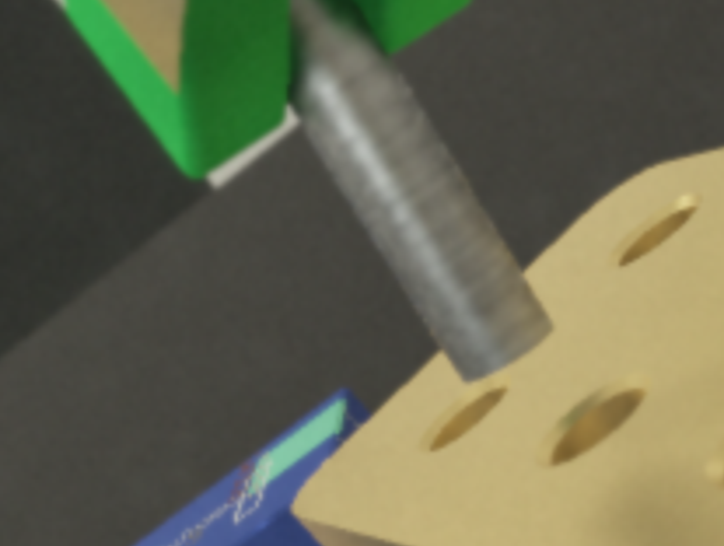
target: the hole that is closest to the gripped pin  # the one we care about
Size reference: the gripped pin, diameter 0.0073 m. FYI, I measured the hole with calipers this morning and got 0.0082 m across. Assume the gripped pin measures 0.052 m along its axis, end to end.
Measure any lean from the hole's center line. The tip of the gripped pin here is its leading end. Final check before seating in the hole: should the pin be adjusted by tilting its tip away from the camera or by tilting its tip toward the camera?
It should be adjusted by tilting its tip 4° away from the camera.

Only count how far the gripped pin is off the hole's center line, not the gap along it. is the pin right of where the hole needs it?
no

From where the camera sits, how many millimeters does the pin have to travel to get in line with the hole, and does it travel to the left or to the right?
1.5 mm, to the right

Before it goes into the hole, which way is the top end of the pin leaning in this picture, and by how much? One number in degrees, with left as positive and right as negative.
-7°

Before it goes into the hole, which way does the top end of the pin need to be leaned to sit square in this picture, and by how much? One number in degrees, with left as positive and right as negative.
7°

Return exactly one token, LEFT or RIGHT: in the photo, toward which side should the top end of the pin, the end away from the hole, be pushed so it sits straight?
LEFT
